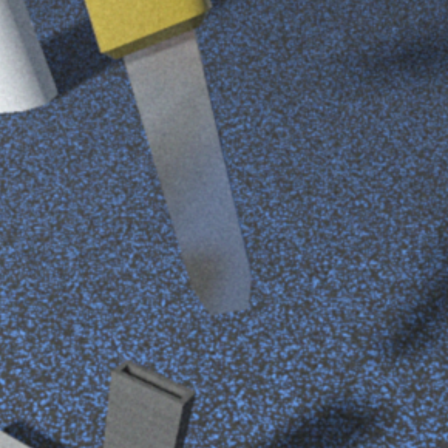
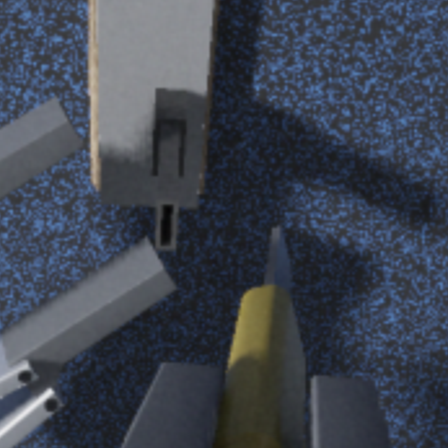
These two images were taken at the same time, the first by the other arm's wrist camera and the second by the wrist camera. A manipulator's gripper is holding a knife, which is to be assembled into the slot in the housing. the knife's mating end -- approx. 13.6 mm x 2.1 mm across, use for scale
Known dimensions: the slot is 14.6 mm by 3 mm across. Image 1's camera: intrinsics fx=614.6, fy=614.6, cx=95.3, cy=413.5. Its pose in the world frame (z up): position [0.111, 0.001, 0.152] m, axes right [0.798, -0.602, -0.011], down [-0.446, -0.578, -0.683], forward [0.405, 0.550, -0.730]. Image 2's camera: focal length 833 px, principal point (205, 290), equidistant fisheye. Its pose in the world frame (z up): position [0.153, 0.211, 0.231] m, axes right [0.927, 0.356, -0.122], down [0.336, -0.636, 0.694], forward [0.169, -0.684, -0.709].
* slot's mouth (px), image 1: (153, 381)
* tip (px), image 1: (229, 311)
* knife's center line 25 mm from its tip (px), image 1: (202, 209)
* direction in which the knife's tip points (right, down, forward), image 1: [0.34, 0.77, 0.53]
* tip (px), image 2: (283, 242)
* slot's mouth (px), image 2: (166, 225)
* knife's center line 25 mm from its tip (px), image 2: (280, 274)
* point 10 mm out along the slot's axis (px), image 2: (165, 251)
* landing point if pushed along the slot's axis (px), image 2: (282, 234)
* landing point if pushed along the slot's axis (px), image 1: (226, 323)
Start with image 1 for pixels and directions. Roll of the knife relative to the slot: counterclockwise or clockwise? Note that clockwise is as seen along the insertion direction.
counterclockwise
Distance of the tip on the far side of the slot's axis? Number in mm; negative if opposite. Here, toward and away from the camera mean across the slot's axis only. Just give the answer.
28.3
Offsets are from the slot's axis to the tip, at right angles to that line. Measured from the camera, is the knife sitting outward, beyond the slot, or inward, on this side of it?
Outward
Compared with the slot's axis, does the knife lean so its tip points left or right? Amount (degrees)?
25 deg right
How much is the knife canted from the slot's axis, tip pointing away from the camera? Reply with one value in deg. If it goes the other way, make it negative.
0
